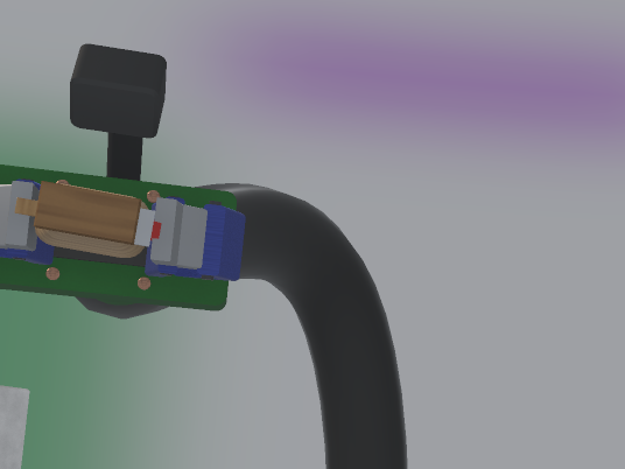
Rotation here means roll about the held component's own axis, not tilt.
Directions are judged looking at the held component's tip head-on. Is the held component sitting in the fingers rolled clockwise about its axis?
Yes
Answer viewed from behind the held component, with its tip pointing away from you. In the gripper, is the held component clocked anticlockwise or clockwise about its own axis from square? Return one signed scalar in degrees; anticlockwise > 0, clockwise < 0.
+3.9
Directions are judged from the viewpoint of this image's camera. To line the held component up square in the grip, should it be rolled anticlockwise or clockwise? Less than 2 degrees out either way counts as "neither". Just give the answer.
Anticlockwise
